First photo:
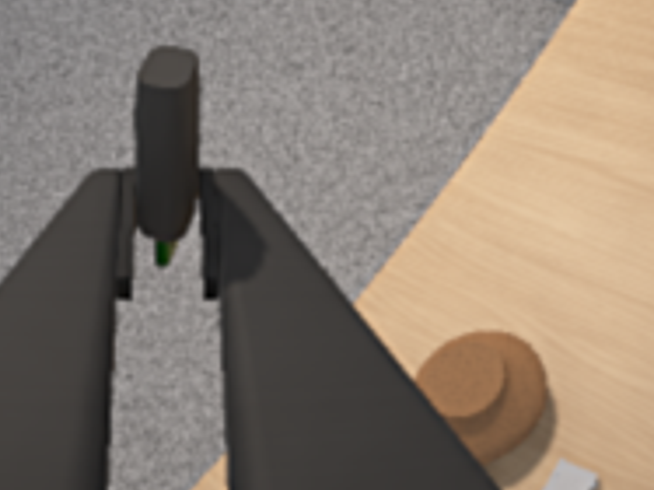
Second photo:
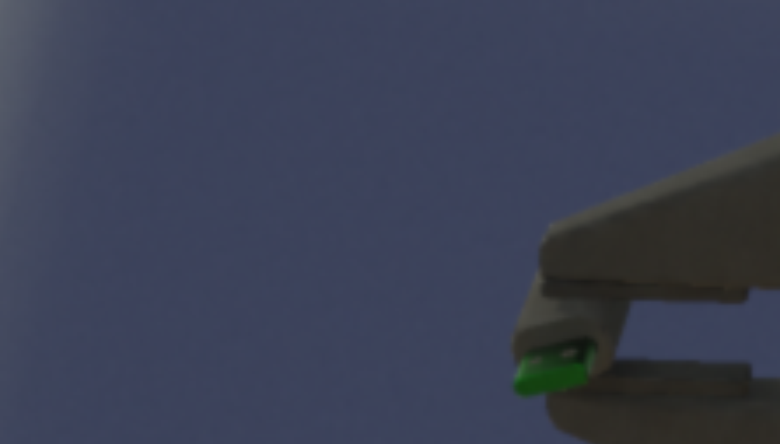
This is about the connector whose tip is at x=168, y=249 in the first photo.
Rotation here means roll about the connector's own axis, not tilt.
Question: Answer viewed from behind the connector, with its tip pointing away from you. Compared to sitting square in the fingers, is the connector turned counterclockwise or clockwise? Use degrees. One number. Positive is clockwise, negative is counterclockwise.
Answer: 16.5
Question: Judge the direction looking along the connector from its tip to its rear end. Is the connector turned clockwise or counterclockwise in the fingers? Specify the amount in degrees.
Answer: 16.5° counterclockwise
